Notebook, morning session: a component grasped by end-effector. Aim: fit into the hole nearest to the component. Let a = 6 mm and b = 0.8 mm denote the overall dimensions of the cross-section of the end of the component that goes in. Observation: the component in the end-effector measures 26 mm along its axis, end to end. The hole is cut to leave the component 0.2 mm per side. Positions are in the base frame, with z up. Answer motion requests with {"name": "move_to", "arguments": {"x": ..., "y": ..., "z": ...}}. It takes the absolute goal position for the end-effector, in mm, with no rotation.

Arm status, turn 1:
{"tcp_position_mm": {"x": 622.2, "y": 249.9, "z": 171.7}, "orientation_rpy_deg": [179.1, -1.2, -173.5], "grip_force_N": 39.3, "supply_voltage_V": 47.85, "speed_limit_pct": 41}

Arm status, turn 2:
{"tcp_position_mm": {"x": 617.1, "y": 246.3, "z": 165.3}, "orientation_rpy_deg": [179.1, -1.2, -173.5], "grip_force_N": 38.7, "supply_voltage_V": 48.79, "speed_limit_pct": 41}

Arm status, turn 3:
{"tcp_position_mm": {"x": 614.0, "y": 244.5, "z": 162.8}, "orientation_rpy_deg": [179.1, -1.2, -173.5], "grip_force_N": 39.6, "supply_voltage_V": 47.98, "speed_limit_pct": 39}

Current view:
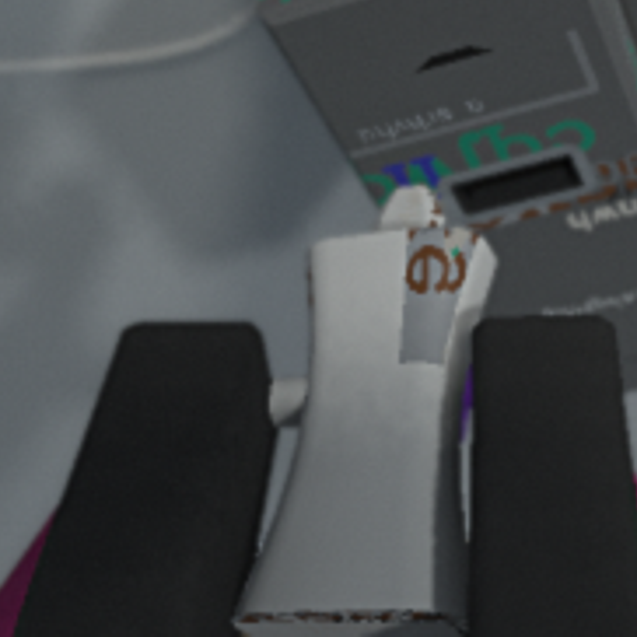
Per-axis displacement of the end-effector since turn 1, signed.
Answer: {"x": -8.2, "y": -5.4, "z": -8.9}

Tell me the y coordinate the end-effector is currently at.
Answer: 244.5

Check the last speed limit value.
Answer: 39%
